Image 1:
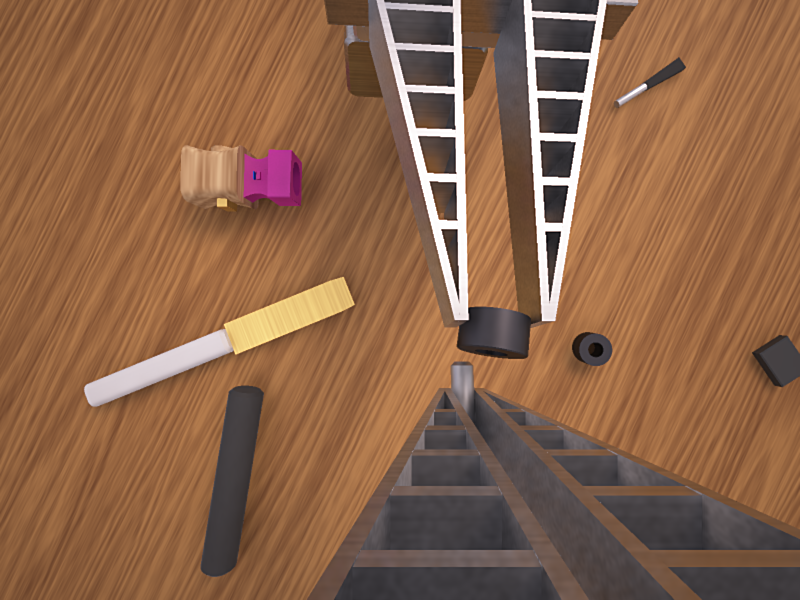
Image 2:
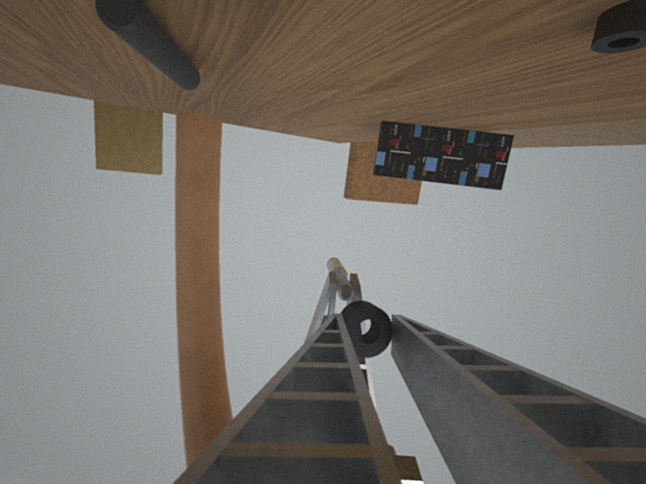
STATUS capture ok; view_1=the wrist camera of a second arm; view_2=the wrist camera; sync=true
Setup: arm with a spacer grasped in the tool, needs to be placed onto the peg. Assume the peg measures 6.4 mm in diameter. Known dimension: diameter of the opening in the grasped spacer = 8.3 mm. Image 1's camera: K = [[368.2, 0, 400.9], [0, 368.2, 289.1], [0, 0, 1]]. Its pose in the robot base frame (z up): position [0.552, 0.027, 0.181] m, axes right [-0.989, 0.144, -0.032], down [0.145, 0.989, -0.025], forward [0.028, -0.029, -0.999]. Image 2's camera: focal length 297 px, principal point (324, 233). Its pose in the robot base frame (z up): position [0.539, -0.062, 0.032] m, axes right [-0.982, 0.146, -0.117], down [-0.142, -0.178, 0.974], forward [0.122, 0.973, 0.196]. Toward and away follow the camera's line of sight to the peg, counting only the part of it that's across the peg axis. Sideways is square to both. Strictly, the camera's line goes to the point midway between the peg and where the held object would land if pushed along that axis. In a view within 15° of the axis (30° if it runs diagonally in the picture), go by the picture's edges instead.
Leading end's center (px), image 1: (491, 352)
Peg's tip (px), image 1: (461, 361)
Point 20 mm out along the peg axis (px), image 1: (459, 292)
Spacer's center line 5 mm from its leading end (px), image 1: (493, 333)
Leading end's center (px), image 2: (360, 323)
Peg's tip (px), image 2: (346, 293)
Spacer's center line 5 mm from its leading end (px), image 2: (364, 327)
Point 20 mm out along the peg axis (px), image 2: (351, 306)
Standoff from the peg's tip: 1.9 mm
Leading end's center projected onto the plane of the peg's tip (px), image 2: (359, 322)
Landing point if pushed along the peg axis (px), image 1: (491, 360)
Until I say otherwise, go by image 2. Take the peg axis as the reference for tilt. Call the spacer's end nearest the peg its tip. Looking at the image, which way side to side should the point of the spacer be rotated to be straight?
Right
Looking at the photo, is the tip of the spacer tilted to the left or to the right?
To the left.
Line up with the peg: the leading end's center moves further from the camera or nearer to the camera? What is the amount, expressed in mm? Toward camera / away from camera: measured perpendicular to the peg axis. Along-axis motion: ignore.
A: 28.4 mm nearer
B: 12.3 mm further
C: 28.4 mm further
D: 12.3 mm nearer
D
